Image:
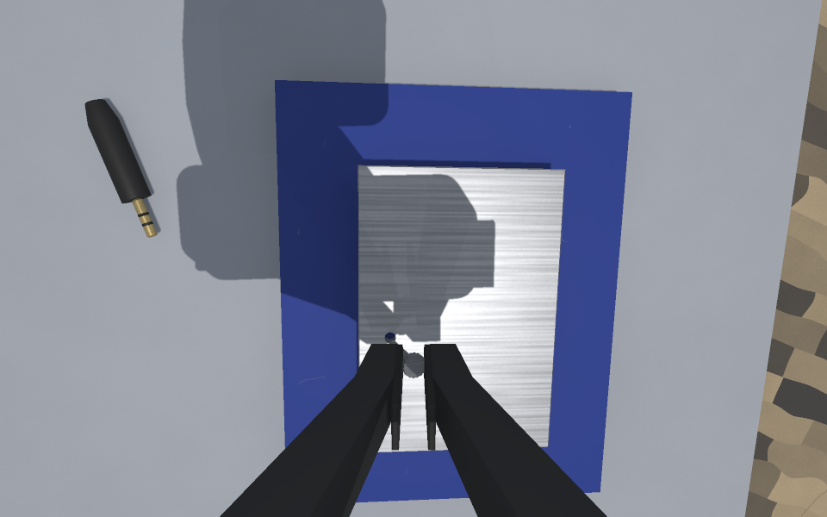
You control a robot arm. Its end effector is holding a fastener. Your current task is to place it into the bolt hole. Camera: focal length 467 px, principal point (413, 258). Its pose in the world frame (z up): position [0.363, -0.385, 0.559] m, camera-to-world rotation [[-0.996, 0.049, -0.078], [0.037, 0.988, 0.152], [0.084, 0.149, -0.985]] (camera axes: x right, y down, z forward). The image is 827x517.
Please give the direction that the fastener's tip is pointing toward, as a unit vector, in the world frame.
[0.29, -0.02, -0.96]
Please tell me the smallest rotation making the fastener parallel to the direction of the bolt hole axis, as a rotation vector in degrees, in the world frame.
[1, 17, 0]
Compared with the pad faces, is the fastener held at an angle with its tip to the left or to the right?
Left
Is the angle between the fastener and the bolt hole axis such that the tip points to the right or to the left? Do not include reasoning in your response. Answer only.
Left
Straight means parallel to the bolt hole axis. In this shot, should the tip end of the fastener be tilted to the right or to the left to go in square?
It should be tilted to the right.
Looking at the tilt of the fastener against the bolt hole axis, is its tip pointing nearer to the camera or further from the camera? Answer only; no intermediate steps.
Nearer
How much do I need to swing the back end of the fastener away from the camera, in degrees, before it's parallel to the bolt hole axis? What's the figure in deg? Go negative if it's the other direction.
-2.2
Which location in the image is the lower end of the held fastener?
(392, 344)
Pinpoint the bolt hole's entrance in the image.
(390, 337)
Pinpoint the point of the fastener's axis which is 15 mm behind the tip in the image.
(408, 360)
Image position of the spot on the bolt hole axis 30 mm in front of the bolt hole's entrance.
(394, 371)
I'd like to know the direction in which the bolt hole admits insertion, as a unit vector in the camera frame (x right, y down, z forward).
[-0.08, -0.15, 0.99]
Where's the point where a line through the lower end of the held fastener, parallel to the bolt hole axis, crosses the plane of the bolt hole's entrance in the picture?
(391, 337)
